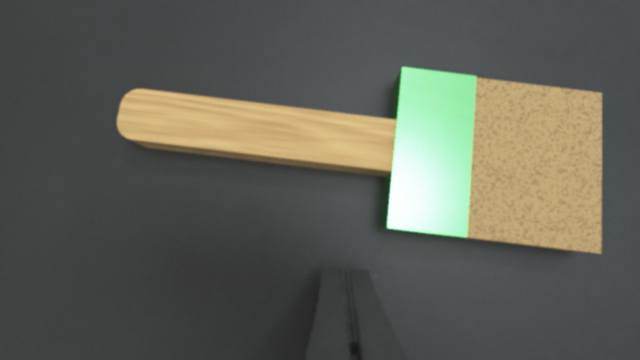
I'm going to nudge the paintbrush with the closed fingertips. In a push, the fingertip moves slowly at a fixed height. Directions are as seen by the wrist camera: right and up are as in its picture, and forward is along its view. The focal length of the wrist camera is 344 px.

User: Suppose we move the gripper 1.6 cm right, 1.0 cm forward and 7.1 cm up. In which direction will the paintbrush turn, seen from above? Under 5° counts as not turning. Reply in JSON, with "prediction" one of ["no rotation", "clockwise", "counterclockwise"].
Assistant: {"prediction": "clockwise"}
